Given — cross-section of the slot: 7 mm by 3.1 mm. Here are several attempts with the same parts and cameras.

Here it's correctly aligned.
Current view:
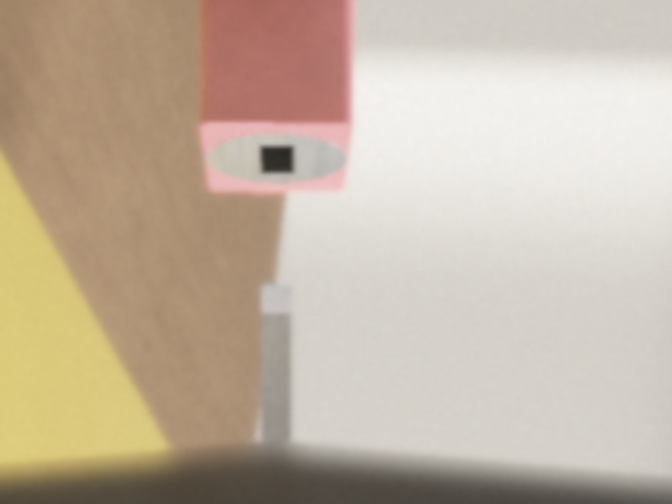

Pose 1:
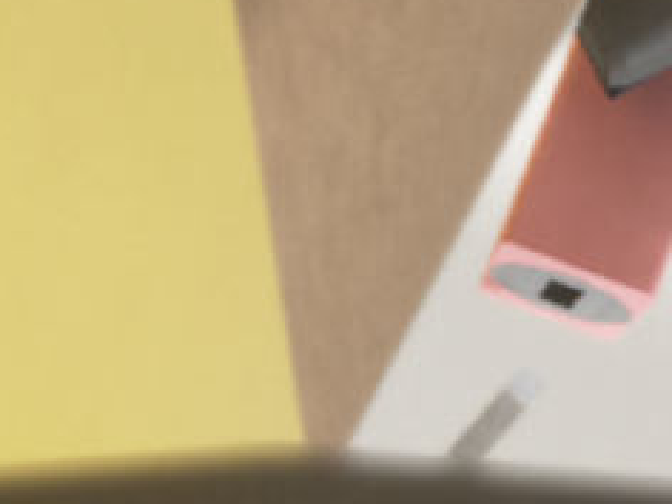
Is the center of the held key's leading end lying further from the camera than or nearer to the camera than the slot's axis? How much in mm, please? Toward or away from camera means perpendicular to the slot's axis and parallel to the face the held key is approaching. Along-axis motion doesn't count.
further, 4.7 mm
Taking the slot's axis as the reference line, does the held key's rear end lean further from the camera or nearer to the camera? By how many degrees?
0°
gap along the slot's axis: 6.0 mm

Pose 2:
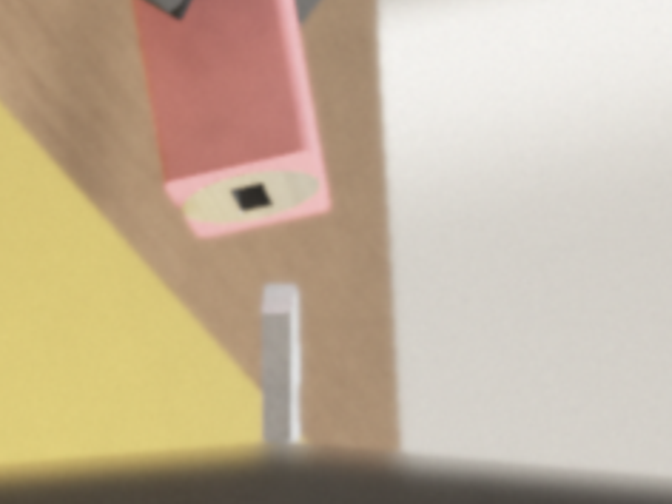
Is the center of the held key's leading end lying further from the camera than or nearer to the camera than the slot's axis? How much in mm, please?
nearer, 0.7 mm
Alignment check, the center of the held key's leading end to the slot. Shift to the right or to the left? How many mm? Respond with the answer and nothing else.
left, 1.1 mm
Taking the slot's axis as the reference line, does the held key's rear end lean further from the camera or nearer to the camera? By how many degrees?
nearer, 1°
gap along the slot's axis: 8.6 mm

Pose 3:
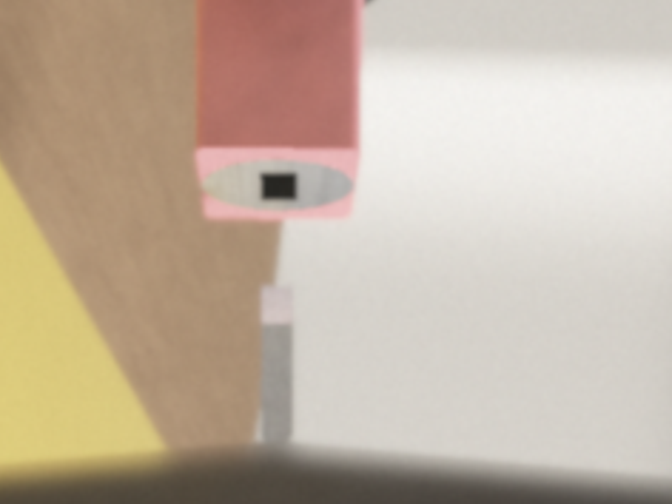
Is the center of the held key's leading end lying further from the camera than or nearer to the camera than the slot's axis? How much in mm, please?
further, 1.9 mm
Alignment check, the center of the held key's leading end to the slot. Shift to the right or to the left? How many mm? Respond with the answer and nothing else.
right, 0.1 mm
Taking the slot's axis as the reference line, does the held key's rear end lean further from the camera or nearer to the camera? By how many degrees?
further, 13°
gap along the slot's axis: 7.7 mm
